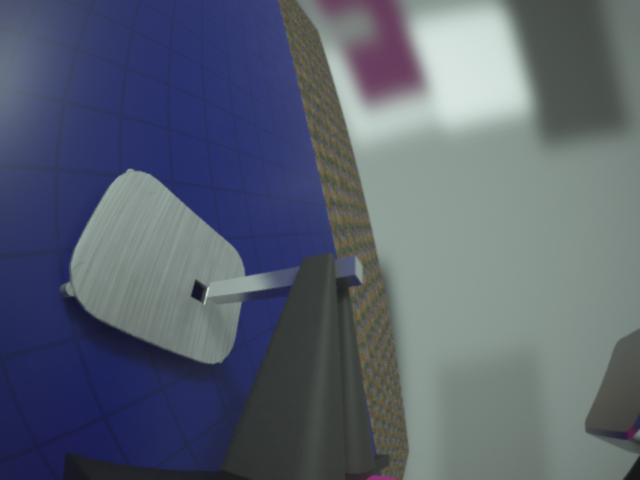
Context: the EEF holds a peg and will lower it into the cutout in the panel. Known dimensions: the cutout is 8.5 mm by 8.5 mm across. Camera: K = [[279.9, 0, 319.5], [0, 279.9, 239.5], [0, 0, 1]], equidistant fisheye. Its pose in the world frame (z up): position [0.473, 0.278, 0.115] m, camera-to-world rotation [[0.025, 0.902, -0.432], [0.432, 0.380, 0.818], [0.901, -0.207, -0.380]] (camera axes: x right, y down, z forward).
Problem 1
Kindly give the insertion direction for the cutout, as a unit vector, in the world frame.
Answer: [0.00, 0.00, -1.00]

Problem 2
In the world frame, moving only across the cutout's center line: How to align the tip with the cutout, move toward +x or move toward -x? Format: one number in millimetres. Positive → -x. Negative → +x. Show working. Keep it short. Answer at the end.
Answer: Move toward the bottom of the picture ≈ -1.7 mm, along [0.94, 0.35, 0.00]
Move away from the viewer ≈ -2.6 mm, along [-0.35, 0.94, 0.00]
x: -1.7 × 0.94 + -2.6 × -0.35 = -0.7 mm
=> 0.7

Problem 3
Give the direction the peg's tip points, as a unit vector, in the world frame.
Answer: [0.00, 0.00, -1.00]

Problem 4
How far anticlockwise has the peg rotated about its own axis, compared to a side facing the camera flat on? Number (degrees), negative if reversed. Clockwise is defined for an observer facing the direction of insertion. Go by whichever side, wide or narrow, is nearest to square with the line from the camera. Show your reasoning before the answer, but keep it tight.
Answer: Across its tip, its midline runs from [212, 300] to [216, 286]
Square to the camera, that would run from [215, 301] to [212, 285]
So it's rolled about 33° clockwise
=> -33

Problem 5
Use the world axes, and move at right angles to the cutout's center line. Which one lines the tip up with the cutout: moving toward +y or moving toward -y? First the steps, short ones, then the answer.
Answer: Move toward the bottom of the picture ≈ -1.7 mm, along [0.94, 0.35, 0.00]
Move away from the viewer ≈ -2.6 mm, along [-0.35, 0.94, 0.00]
y: -1.7 × 0.35 + -2.6 × 0.94 = -3.0 mm
=> -y

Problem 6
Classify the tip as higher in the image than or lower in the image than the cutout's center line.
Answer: lower

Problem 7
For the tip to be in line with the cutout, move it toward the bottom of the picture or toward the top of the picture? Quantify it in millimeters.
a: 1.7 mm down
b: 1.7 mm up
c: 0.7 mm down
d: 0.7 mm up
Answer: b

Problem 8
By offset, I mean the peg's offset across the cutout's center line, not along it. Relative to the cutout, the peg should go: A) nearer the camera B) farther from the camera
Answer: A

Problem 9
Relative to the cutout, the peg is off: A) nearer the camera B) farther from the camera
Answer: B
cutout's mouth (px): [200, 291]
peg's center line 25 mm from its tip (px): [256, 287]
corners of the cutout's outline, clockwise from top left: [195, 279], [208, 287], [204, 303], [191, 296]
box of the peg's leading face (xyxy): [206, 282, 221, 304]
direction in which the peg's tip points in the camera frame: [-0.90, 0.21, 0.38]
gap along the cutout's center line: 6.7 mm
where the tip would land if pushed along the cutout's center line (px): [204, 294]
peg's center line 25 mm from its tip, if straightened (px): [256, 287]
